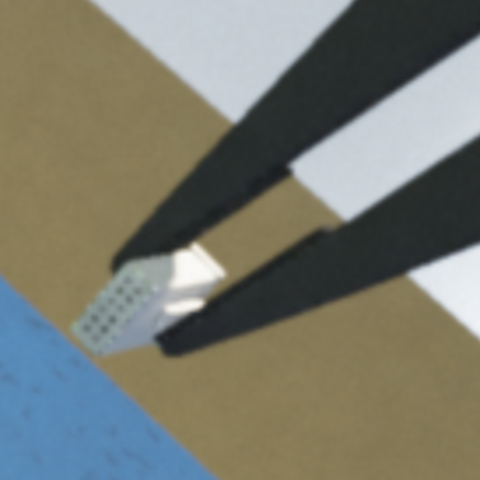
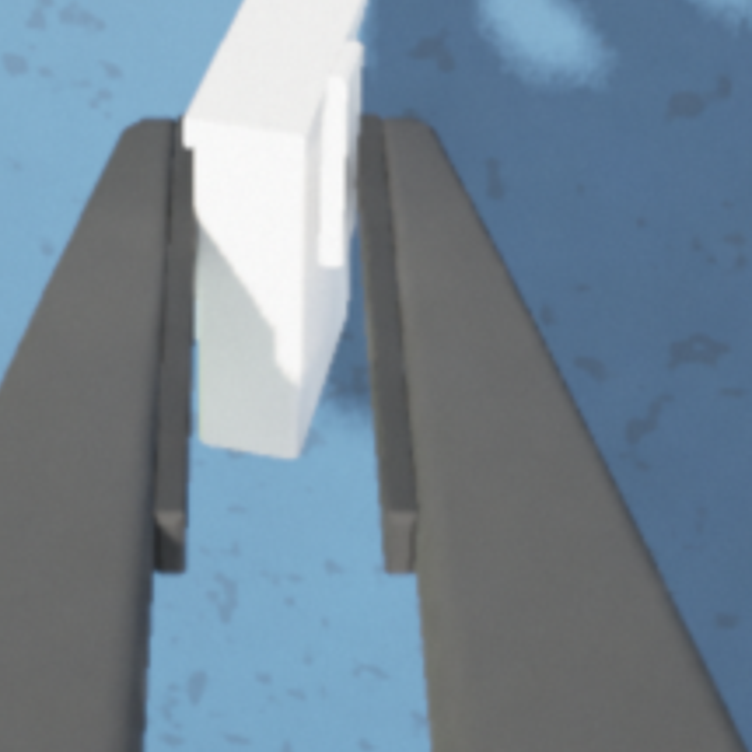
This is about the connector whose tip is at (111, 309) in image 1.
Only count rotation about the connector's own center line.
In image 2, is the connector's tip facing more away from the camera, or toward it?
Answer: Away
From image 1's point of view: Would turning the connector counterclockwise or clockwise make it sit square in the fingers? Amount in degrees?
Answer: Clockwise, 14°
